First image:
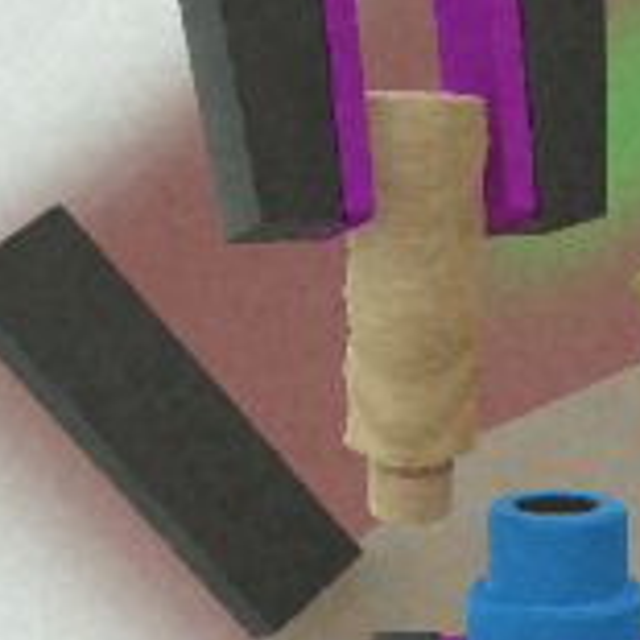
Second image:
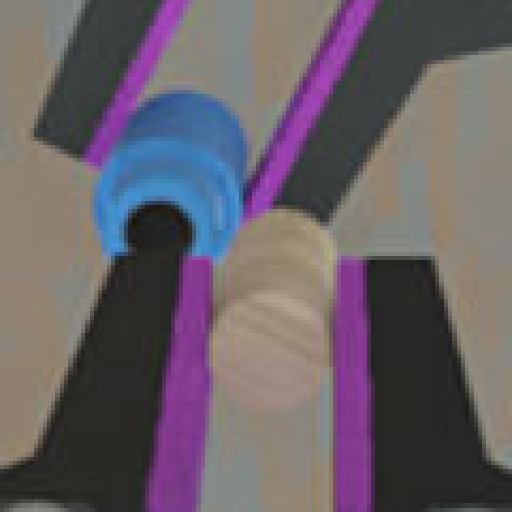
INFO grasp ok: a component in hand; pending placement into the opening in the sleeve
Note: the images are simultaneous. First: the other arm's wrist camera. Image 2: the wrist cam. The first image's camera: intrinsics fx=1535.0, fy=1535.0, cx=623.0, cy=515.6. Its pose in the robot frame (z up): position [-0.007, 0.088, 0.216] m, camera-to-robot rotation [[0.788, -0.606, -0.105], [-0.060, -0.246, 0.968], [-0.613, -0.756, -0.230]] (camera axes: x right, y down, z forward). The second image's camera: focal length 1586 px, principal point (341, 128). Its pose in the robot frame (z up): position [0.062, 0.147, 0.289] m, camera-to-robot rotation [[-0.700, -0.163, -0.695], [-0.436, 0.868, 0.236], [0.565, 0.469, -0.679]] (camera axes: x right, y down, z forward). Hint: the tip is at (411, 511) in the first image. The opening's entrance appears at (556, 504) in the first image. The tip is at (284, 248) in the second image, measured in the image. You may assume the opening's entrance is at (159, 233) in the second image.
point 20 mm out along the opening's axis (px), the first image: (555, 216)
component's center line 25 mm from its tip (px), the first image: (417, 135)
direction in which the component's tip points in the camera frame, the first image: [-0.06, 0.95, 0.32]
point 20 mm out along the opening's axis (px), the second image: (130, 326)
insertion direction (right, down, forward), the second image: [-0.01, -0.27, 0.96]
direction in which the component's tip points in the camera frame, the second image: [0.00, -0.18, 0.98]
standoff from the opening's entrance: 0.4 mm
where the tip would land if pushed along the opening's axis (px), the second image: (284, 246)
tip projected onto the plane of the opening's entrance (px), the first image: (411, 517)
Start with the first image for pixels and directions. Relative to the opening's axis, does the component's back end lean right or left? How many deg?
right, 3°
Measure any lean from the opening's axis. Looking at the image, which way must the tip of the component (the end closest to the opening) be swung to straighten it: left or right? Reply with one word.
right
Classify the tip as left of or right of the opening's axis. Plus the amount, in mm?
left, 10.0 mm
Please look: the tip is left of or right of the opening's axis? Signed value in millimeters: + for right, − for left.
-10.0
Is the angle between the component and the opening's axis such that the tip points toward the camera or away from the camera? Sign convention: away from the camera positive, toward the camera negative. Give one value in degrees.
5
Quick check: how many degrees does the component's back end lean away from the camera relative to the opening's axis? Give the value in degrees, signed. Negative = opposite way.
-5
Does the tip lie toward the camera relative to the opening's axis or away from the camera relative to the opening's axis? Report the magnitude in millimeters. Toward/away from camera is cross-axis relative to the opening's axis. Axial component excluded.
toward, 3.2 mm
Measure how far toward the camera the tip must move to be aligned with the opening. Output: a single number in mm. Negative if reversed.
-3.2
